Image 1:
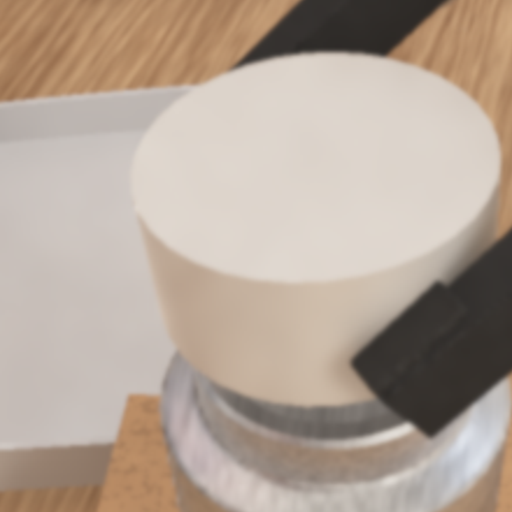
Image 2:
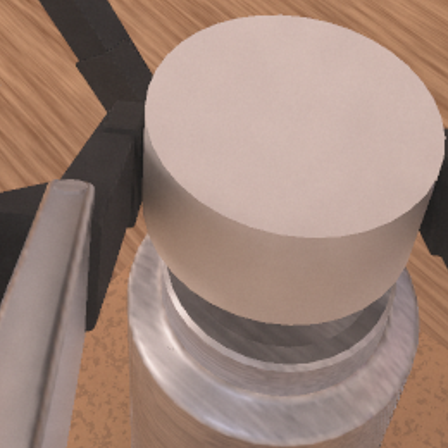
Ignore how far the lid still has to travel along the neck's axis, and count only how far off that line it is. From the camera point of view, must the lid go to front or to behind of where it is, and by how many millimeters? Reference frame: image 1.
To behind, 2.4 mm
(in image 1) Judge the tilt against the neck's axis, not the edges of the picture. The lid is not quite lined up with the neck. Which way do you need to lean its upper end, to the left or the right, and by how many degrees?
To the right, 2°
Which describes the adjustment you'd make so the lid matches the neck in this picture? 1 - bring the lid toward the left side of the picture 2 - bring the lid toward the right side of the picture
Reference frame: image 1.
2
